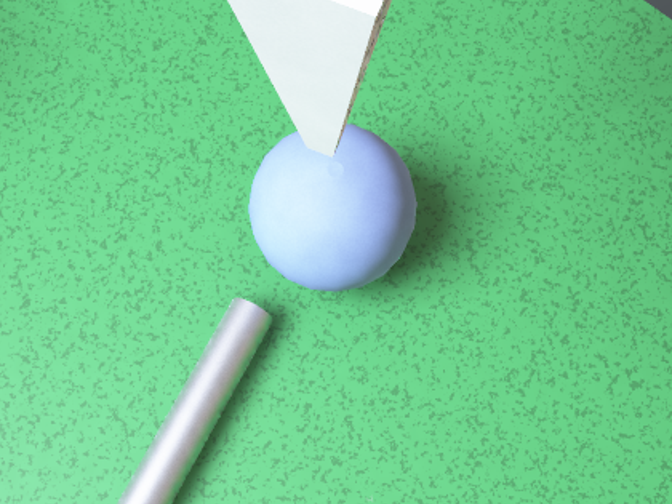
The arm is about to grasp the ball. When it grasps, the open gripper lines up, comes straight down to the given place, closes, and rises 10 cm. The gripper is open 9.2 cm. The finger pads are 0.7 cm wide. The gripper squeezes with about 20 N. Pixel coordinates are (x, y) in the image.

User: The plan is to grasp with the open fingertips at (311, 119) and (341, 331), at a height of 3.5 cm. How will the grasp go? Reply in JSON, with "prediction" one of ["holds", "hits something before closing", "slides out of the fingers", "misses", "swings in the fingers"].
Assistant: {"prediction": "holds"}
